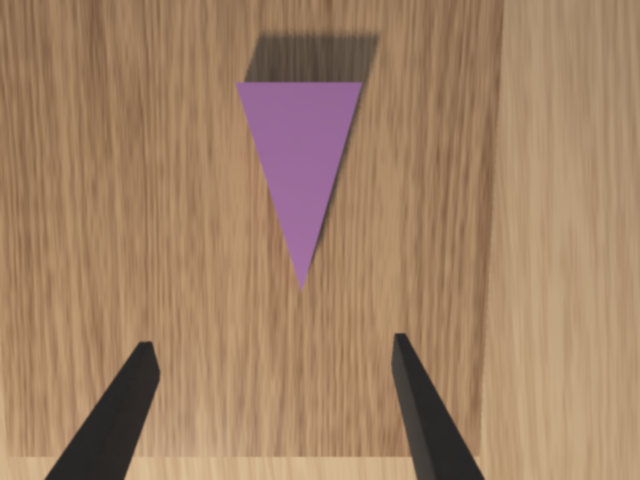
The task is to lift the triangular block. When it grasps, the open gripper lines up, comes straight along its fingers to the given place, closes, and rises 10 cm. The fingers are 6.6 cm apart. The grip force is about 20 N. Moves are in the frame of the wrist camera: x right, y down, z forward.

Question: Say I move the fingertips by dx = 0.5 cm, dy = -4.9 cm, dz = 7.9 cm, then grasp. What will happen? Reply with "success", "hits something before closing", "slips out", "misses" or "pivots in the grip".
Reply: success

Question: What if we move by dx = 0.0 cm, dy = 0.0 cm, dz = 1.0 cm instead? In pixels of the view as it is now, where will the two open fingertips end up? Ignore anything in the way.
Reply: [169, 348] and [386, 341]

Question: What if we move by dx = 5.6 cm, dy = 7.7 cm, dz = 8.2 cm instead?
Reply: [343, 475] and [483, 469]

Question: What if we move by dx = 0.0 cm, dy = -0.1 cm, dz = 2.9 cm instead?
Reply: [187, 332] and [378, 326]

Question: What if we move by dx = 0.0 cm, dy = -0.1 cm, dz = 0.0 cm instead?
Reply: [156, 353] and [392, 345]

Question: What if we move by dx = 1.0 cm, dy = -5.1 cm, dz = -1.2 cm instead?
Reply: [179, 165] and [440, 160]

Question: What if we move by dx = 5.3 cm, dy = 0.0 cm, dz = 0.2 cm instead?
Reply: [347, 355] and [576, 347]

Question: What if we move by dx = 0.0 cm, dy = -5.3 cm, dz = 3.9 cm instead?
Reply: [196, 185] and [374, 181]

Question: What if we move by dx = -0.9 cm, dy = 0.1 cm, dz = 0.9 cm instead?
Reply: [135, 351] and [356, 344]
